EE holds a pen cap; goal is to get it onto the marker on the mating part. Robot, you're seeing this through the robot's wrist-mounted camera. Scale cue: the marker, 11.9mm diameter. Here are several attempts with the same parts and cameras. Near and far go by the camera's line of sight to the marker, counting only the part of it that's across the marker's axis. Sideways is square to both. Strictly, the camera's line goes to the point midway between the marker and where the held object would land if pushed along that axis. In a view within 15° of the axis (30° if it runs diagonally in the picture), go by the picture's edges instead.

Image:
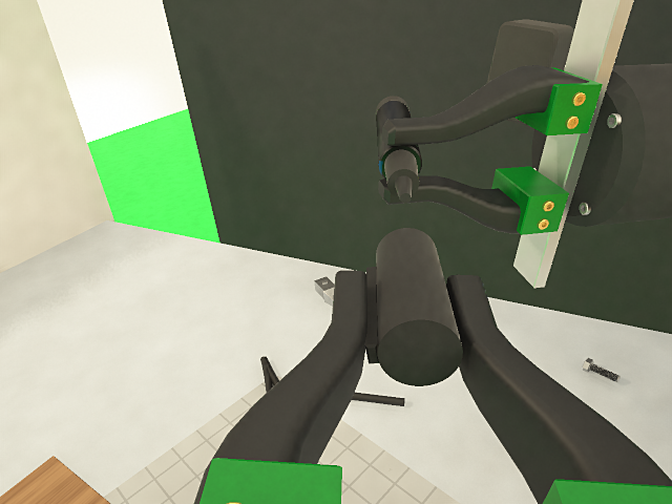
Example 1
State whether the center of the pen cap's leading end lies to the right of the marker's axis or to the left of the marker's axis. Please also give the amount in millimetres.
Left, 2.2 mm
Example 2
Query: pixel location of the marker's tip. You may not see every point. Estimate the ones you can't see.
[405, 198]
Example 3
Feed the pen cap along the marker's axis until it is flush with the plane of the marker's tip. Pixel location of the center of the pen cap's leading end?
[400, 209]

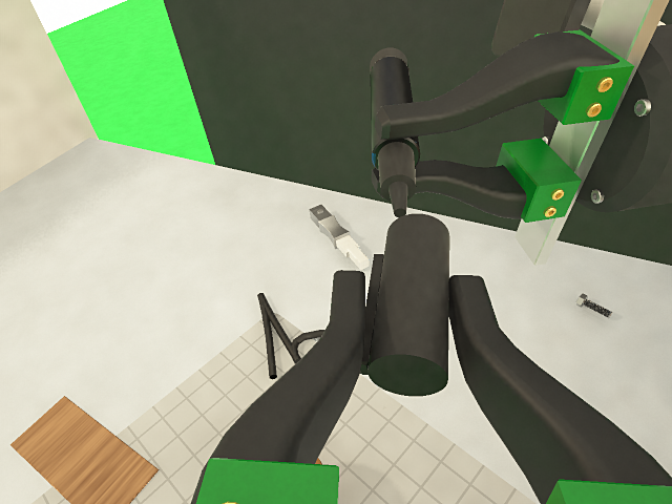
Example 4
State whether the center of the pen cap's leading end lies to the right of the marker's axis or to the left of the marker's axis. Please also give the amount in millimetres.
Right, 4.2 mm
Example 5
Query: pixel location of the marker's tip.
[400, 213]
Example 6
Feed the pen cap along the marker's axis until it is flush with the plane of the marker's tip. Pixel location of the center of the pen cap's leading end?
[414, 208]

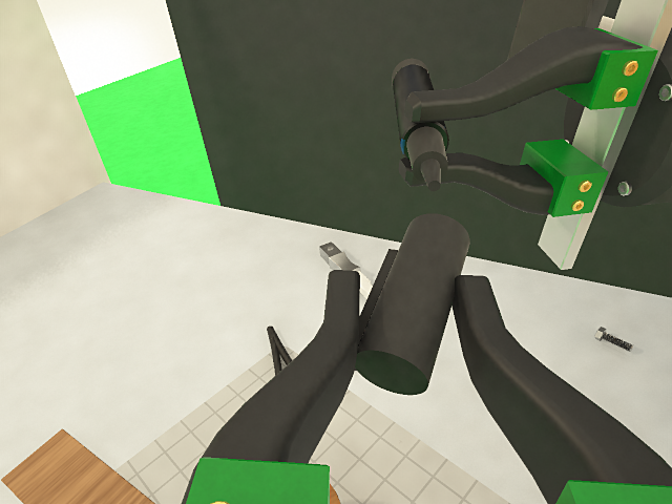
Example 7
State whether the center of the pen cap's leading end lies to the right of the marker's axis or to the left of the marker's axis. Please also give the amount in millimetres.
Left, 1.8 mm
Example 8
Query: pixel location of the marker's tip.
[434, 185]
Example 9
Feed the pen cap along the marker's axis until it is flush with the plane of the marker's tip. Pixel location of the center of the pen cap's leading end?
[431, 201]

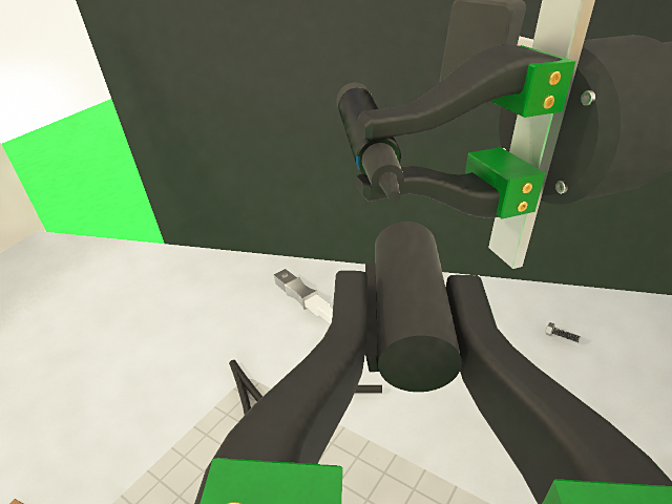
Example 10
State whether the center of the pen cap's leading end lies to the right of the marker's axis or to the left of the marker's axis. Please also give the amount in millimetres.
Left, 2.7 mm
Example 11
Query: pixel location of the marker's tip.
[394, 196]
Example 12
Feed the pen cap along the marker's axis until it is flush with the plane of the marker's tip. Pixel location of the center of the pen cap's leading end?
[391, 211]

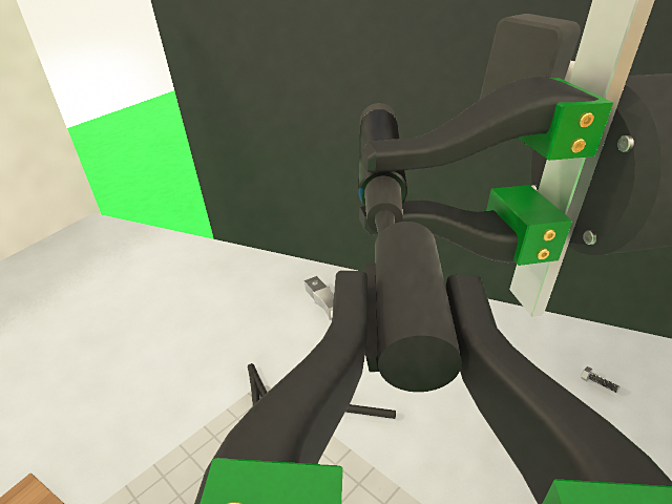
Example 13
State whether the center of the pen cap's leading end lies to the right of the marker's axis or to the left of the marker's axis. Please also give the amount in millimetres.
Right, 4.9 mm
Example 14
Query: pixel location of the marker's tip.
[386, 239]
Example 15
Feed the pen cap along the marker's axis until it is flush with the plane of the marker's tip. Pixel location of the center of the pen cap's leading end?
[404, 240]

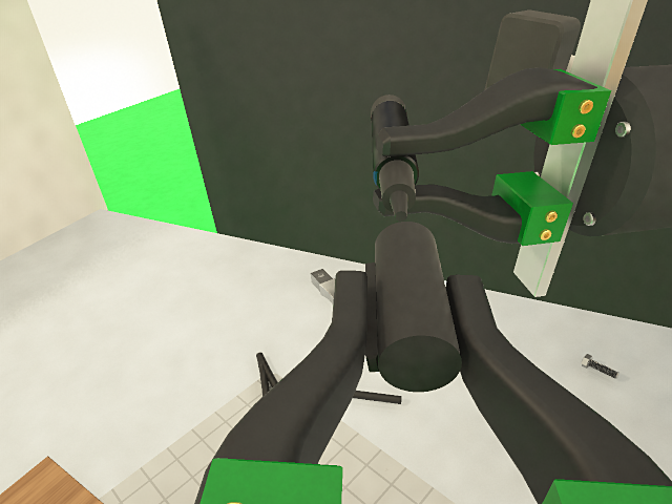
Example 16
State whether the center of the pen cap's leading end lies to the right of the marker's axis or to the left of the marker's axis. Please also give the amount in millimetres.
0.0 mm
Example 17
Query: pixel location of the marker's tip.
[401, 216]
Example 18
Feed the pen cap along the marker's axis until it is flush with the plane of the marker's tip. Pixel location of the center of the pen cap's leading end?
[401, 216]

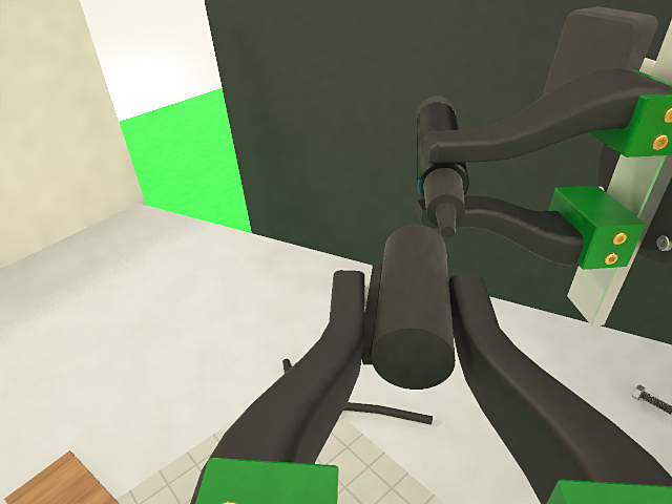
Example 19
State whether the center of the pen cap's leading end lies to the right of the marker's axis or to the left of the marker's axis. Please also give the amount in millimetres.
Left, 8.9 mm
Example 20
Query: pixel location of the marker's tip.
[447, 232]
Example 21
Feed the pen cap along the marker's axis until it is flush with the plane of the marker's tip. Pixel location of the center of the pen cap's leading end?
[414, 248]

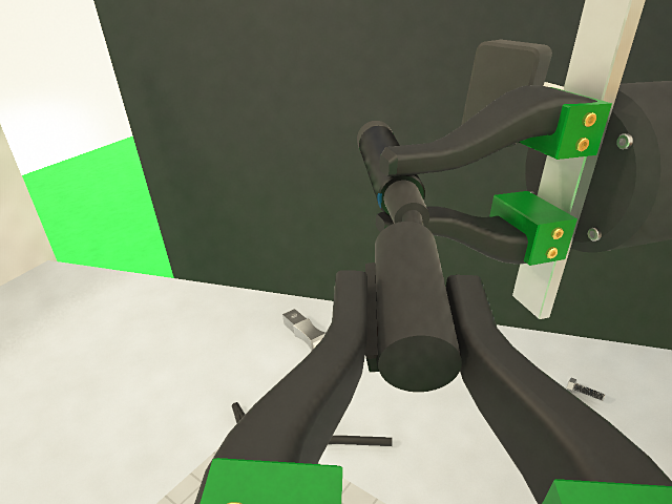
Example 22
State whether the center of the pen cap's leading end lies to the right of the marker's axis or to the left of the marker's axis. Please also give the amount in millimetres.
Left, 4.8 mm
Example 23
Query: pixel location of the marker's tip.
[419, 236]
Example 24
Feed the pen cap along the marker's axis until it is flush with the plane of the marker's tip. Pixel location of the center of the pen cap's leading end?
[402, 239]
